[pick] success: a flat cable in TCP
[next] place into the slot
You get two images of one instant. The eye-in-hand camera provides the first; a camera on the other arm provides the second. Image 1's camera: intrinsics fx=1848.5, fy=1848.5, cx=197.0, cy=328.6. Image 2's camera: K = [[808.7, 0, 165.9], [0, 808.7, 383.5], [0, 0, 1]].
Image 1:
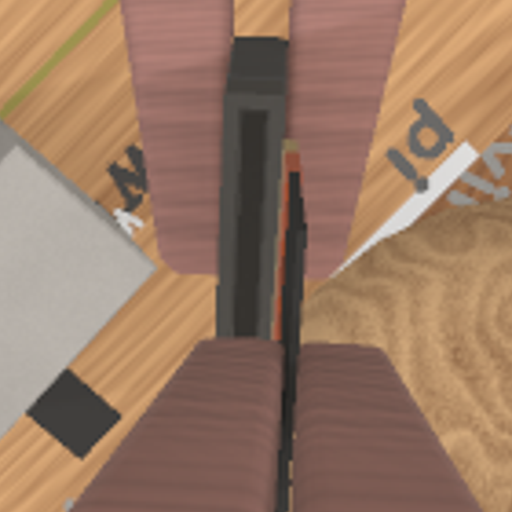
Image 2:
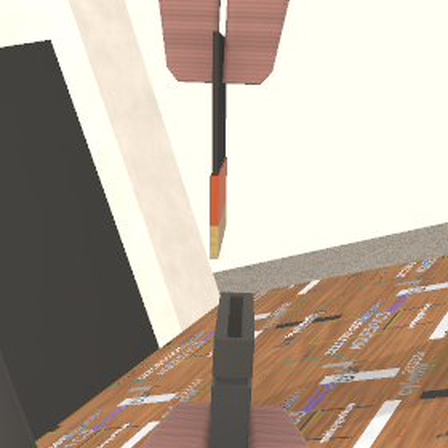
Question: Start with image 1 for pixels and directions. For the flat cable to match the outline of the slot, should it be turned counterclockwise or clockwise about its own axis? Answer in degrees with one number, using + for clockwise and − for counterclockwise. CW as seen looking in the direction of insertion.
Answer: -1
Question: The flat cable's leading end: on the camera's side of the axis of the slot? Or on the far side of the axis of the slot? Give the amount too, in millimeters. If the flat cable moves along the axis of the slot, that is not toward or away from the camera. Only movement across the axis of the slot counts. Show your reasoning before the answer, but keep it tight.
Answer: Image 1: leading end at (280,282), slot at (248,250)
Image 2: leading end at (218,240), slot at (235,313)
Let g be the gap along the axis, d the offset away from image 1's camera, and s the offset to the right in image 1
s ≈ 2.9 mm
In image 1 it looks 2.3 mm out along the axis: 0.32 g + 0.95 d - 0.03 s = 2.3
In image 2 it looks 9.8 mm out along the axis: 0.97 g + 0.24 d = 9.8
Solving: g = 10.3 mm, d = -1.0 mm
So: 1.0 mm to the camera's side
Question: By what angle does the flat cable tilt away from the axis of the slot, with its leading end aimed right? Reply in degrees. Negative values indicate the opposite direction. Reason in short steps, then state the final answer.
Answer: Leading end at (280,282)
20 mm back along its center line: (288,368)
If it were straight, that would be at (277,377)
The difference has a component of 10.3 px right
At about 14.27 px/mm, that's 10.3 / 14.27 = 0.7 mm
Its tail end leans asin(0.7 / 20) = 2° that way, so its leading end points left
So: -2
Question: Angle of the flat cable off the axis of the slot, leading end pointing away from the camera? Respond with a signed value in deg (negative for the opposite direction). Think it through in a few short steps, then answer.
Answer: Leading end at (280,282)
20 mm back along its center line: (288,368)
If it were straight, that would be at (277,377)
The difference has a component of 9.7 px towards the camera
At about 13.19 px/mm, that's 9.7 / 13.19 = 0.7 mm
Its tail end leans asin(0.7 / 20) = 2° that way, so its leading end points away from the camera
So: 2
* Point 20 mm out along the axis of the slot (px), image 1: (240,334)
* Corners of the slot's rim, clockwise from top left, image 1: (241,111), (266,113), (254,382), (230,381)
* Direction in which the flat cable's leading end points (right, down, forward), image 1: [0.02, -0.33, 0.95]
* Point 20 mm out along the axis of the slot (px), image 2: (243,168)
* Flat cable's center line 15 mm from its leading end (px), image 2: (219,126)
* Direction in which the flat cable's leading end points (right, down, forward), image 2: [0.01, 0.93, 0.36]
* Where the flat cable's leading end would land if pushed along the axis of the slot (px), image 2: (215,314)
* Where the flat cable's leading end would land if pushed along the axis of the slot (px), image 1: (282,241)
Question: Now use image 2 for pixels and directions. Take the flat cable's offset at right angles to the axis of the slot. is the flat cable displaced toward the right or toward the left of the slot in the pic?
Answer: toward the left
